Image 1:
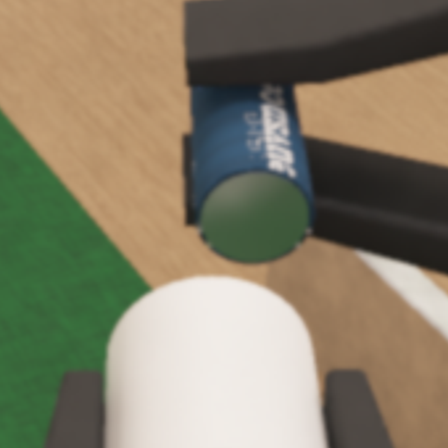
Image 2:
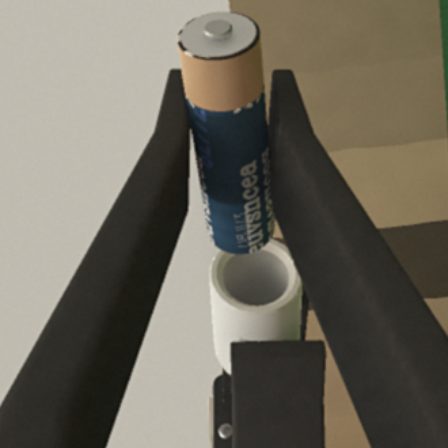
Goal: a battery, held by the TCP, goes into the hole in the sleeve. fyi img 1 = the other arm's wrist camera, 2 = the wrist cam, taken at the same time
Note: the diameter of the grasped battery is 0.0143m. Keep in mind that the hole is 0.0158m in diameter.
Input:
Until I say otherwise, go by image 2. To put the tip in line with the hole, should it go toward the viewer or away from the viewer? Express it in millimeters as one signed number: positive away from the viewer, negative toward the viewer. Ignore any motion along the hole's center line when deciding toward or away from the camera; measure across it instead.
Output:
6
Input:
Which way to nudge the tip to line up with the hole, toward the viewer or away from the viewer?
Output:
Away
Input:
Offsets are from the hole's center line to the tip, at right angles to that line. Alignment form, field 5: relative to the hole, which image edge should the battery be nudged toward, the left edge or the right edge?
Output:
Right edge
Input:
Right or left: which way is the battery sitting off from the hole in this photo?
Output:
left
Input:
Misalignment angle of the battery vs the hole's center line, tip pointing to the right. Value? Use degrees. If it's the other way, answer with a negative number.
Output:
3
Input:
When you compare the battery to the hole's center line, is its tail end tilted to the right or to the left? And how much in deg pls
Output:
3° left
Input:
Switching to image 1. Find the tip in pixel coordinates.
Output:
(254, 218)
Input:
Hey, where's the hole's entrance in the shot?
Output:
(209, 359)
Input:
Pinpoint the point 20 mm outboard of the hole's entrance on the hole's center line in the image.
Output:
(203, 257)
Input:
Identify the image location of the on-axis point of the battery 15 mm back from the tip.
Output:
(247, 151)
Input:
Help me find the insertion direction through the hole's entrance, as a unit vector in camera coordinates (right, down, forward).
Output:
[-0.03, 0.58, -0.81]
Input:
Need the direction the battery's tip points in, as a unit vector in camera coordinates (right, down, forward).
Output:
[-0.03, 0.63, -0.78]
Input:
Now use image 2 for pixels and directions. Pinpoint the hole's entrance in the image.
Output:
(255, 272)
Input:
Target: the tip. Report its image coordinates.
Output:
(241, 227)
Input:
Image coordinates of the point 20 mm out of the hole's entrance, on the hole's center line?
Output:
(254, 215)
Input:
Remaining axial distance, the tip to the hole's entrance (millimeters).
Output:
23 mm
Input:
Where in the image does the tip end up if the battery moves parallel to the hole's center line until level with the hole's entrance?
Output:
(242, 295)
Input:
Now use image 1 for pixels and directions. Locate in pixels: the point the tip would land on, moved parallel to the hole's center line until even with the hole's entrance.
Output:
(268, 335)
